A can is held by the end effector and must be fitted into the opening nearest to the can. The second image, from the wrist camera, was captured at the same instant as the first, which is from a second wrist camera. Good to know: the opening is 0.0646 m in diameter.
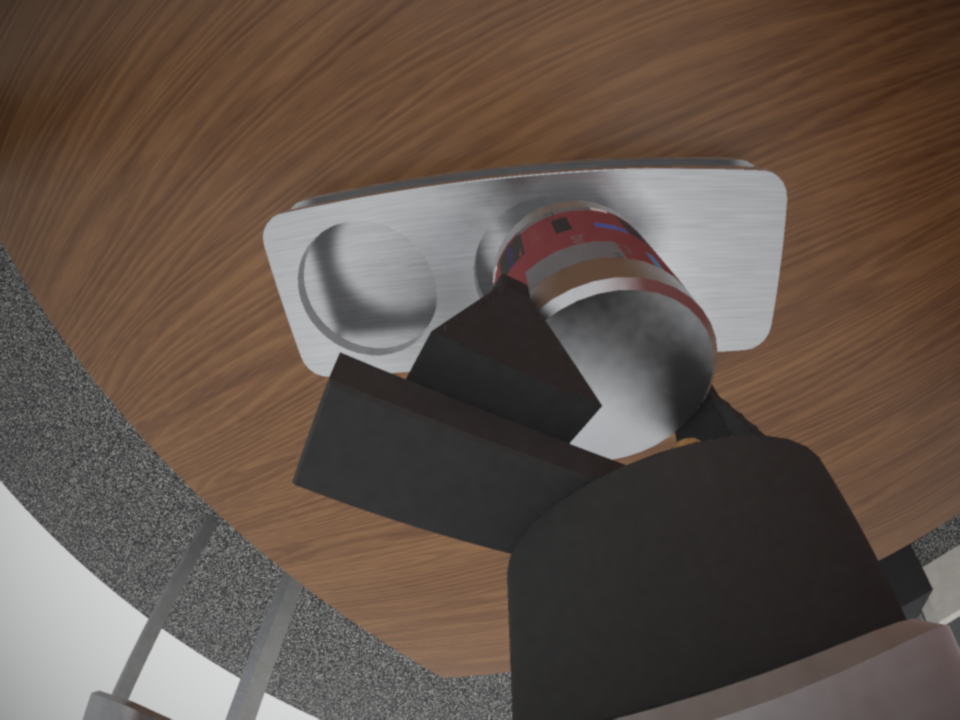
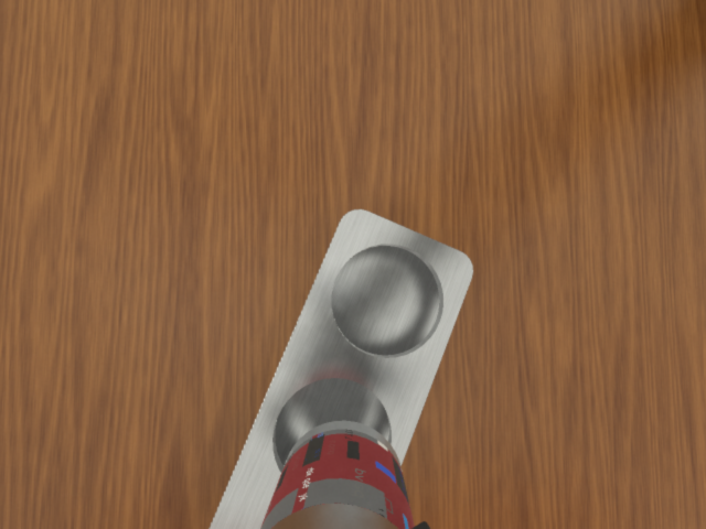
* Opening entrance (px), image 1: (553, 274)
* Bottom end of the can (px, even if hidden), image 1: (571, 274)
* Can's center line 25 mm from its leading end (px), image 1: (584, 307)
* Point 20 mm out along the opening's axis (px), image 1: (555, 294)
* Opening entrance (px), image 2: (333, 438)
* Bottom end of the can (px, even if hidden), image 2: (342, 477)
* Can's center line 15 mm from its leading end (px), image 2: (341, 501)
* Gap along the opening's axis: 20.3 mm
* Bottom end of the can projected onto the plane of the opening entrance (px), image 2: (341, 454)
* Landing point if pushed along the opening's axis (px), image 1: (566, 255)

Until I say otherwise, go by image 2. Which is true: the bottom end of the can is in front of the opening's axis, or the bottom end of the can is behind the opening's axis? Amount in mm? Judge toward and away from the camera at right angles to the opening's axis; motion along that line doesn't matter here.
8.6 mm behind

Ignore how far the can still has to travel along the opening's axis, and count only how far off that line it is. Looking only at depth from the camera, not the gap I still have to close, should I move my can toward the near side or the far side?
Toward the near side.

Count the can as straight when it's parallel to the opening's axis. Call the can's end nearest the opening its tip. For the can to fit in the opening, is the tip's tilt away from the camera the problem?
No

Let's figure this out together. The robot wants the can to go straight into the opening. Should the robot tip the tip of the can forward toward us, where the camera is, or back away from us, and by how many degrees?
Back away from us, 3 degrees.

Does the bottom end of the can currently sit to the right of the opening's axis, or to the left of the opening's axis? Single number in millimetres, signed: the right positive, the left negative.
4.2

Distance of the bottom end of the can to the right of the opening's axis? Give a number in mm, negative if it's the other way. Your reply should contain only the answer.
4.2

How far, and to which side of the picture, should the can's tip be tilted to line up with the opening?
5° to the left

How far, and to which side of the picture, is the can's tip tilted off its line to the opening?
5° to the right
